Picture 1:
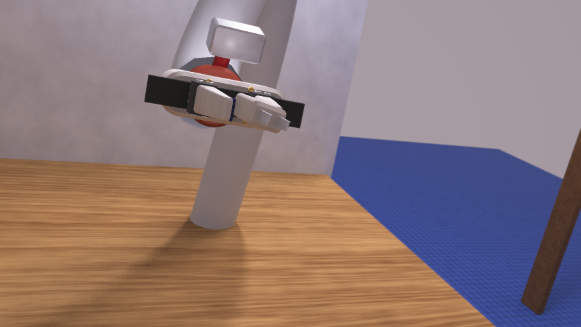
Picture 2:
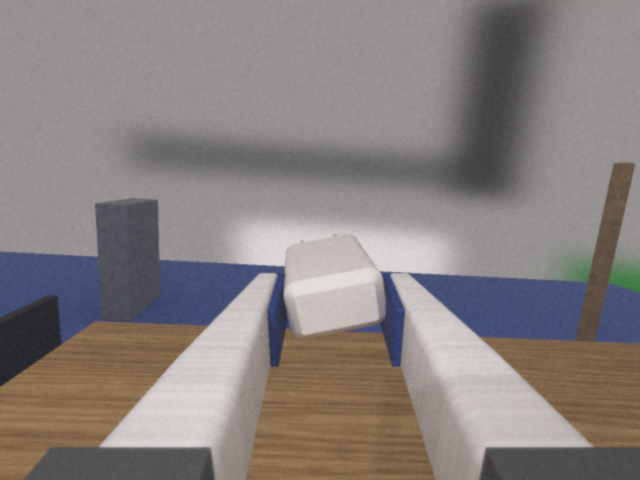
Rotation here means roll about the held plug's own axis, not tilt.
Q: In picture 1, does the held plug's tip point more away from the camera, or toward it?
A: Toward

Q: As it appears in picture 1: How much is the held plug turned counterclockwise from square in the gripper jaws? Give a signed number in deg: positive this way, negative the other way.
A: -10
